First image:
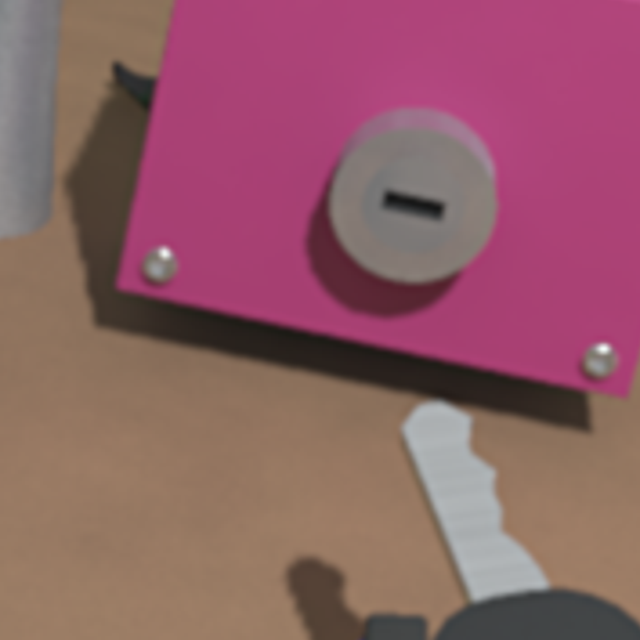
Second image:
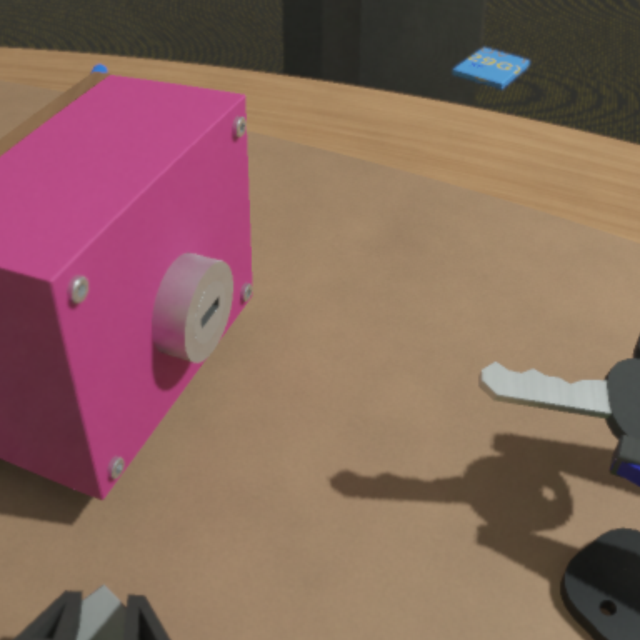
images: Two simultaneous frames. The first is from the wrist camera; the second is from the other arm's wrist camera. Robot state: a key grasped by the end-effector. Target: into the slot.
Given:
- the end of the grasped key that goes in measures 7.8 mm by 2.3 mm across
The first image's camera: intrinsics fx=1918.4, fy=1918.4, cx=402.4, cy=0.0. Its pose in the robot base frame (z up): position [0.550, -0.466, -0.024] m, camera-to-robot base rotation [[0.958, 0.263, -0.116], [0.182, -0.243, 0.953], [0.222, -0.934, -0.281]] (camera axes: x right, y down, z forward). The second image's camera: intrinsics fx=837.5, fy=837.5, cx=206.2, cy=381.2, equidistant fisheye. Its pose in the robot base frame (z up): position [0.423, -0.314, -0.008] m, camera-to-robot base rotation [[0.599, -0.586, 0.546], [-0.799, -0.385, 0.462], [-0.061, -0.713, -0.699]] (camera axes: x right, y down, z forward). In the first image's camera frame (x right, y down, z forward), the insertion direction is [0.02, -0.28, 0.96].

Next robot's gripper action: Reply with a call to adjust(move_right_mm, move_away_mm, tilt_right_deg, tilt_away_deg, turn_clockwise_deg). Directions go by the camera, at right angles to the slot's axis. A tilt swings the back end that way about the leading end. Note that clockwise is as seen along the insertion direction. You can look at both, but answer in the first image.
adjust(-2.5, 0.7, -17, -13, 10)
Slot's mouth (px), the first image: (413, 205)
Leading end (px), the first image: (429, 412)
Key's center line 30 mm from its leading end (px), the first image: (521, 624)
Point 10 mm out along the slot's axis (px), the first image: (412, 235)
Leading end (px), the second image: (480, 378)
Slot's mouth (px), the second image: (210, 312)
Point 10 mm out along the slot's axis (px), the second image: (252, 324)
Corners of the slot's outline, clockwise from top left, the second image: (218, 295), (219, 306), (201, 329), (200, 318)
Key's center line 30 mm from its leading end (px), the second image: (615, 401)
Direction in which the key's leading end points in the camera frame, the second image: [-0.99, -0.15, 0.03]
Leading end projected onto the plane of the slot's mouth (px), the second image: (214, 301)
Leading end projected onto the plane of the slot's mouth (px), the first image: (432, 201)
